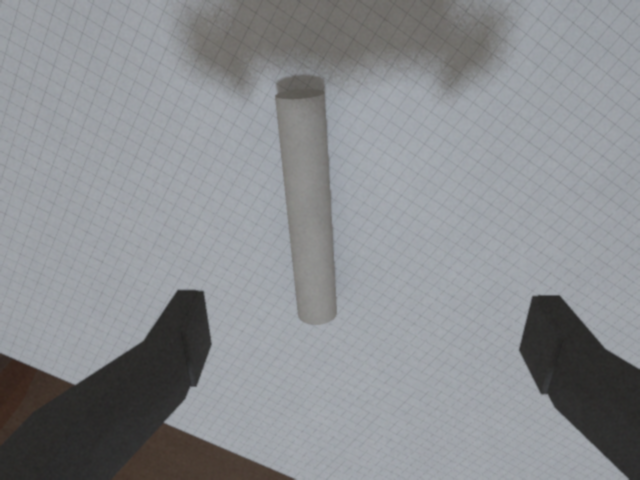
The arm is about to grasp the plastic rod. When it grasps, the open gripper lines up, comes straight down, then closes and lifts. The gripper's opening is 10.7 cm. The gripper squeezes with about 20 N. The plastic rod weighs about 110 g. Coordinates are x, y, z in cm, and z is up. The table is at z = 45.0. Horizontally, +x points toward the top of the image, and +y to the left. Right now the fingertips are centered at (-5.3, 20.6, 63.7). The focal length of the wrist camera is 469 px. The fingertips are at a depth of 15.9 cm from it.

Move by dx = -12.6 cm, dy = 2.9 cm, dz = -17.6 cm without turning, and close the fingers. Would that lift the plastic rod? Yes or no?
Yes

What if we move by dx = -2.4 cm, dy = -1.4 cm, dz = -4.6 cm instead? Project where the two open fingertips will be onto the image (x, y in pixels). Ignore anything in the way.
(270, 297) and (510, 301)

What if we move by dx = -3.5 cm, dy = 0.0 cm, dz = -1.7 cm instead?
(228, 359) and (491, 364)

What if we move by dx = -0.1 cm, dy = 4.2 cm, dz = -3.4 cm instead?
(128, 265) and (389, 269)

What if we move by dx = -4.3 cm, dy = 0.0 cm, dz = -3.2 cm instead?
(236, 351) and (479, 356)
